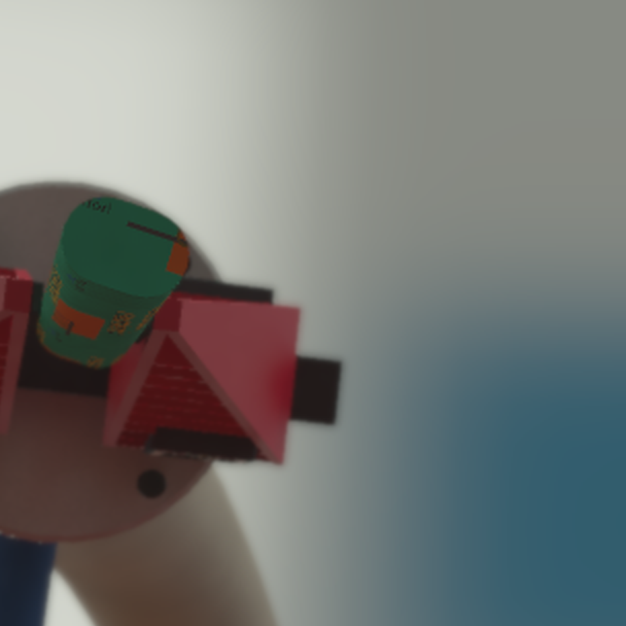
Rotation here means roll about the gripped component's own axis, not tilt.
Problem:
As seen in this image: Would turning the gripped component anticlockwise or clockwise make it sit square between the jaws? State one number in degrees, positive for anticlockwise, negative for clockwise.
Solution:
11
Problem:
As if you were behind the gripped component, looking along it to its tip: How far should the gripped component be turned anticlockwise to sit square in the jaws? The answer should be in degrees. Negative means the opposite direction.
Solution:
-11
